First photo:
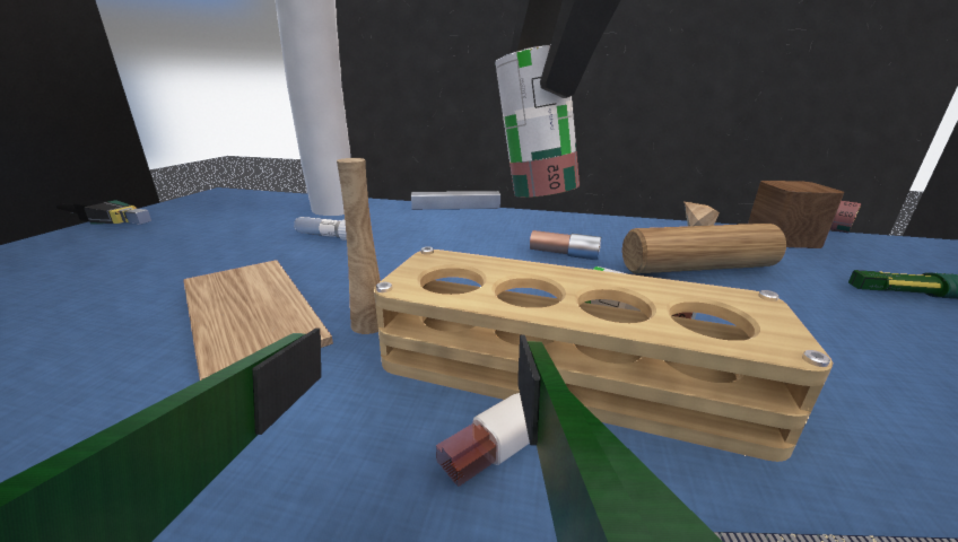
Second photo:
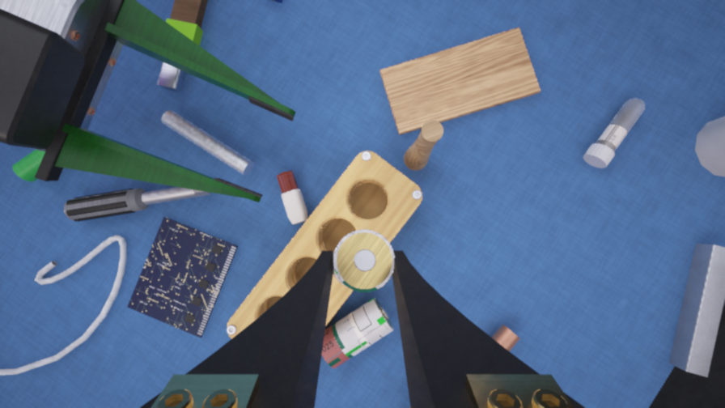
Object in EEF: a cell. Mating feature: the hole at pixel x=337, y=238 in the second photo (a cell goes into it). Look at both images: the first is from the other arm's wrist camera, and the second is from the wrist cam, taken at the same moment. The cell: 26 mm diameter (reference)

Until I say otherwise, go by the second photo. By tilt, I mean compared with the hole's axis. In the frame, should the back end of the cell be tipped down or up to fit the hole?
down
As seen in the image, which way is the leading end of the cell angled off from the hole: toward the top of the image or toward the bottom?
bottom
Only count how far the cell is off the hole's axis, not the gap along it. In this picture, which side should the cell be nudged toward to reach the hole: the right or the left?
It should be nudged toward the left.
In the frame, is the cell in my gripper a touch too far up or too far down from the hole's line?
down
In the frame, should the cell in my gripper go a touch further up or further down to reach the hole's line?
up
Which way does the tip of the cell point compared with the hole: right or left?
Left
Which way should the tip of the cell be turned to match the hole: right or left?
Right
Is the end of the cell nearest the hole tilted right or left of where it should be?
left
